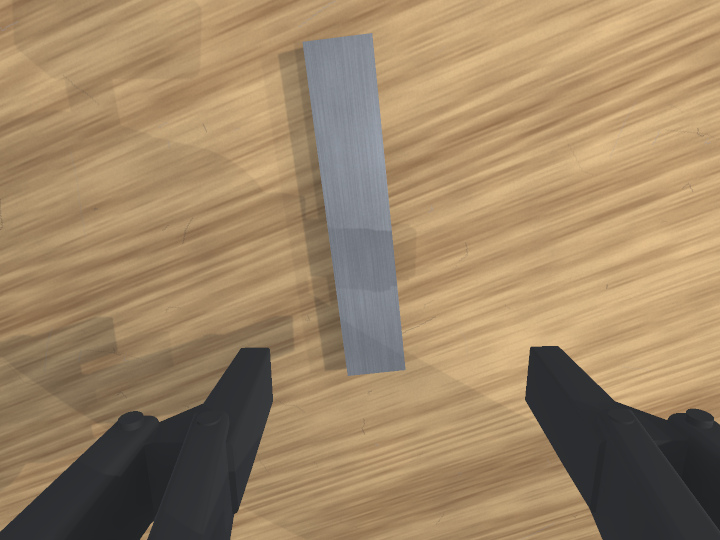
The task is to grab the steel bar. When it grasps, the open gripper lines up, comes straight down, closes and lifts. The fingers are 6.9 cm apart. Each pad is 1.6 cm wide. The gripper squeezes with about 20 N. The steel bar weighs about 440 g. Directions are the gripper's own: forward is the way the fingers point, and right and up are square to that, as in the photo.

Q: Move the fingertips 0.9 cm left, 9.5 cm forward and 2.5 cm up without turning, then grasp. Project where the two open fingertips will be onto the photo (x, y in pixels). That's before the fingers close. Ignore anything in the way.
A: (284, 217) and (443, 216)

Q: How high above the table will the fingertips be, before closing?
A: 0.9 cm

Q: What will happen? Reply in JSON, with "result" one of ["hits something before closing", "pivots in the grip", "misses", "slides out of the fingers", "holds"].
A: {"result": "holds"}
